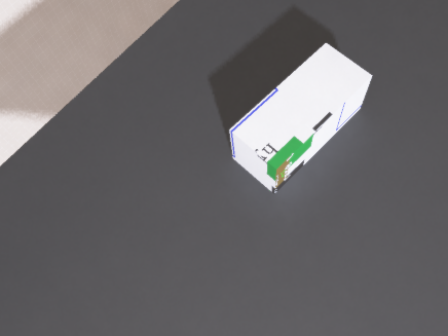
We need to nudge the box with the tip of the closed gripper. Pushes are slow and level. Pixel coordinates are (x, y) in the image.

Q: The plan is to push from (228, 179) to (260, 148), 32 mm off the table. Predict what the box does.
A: It slides along with almost no turn.
